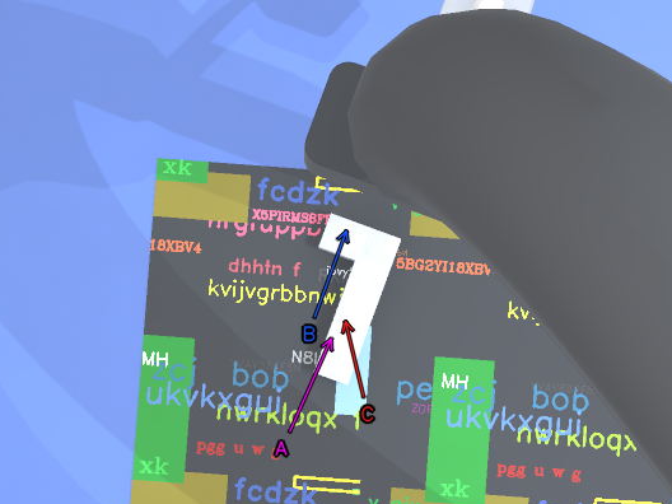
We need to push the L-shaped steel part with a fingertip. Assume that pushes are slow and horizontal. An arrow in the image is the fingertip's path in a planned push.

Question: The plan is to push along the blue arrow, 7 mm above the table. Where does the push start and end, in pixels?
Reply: From (314, 317) to (346, 231)

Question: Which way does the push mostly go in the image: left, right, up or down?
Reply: up

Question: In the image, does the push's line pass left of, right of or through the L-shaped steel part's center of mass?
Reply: Left of it

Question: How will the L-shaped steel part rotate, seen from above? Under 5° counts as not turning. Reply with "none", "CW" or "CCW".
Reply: CW
